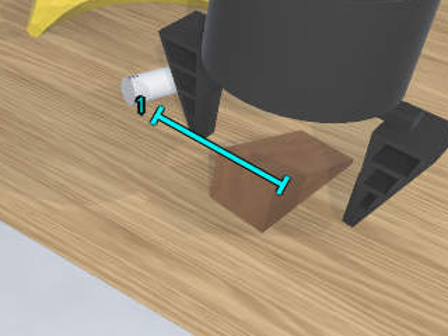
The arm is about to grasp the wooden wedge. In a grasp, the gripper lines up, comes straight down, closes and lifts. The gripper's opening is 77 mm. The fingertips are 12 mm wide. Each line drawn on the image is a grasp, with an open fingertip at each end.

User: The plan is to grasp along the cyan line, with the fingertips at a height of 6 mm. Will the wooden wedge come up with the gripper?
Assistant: No.
